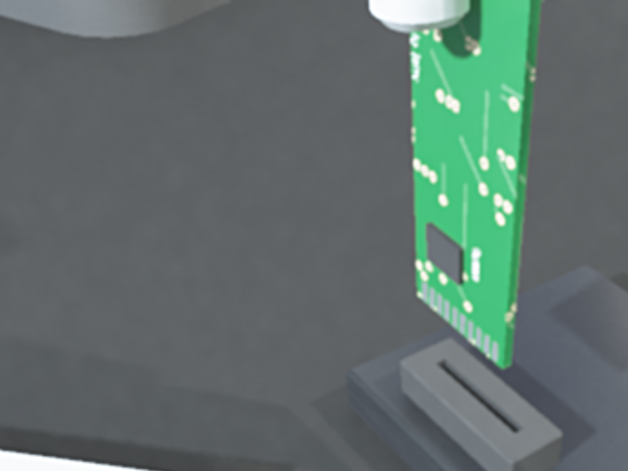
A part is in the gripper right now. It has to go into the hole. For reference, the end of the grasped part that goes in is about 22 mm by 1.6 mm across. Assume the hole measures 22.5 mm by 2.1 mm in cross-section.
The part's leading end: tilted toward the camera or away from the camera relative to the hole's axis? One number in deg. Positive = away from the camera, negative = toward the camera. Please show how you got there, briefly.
If it were straight, the part would be seen about 52° from end-on
It's seen about 50° from end-on
Its rear end leans 52 - 50 = 2° toward the camera, so its leading end points away from the camera
Answer: 2
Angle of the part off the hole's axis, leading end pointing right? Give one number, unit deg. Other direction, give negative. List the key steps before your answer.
Leading end at [462, 329]
30 mm back along its center line: [466, 156]
If it were straight, that would be at [460, 151]
The difference has a component of 6.3 px right
At about 7.53 px/mm, that's 6.3 / 7.53 = 0.8 mm
Its rear end leans asin(0.8 / 30) = 2° that way, so its leading end points left
Answer: -2
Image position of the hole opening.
[478, 394]
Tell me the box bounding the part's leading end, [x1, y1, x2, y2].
[417, 292, 510, 369]
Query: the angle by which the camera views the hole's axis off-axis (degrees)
48
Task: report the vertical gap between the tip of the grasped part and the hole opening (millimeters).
15.2
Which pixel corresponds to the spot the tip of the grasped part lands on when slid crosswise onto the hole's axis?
[479, 324]
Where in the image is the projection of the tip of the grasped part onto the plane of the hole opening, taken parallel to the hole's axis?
[463, 399]
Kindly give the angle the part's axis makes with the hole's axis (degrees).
3
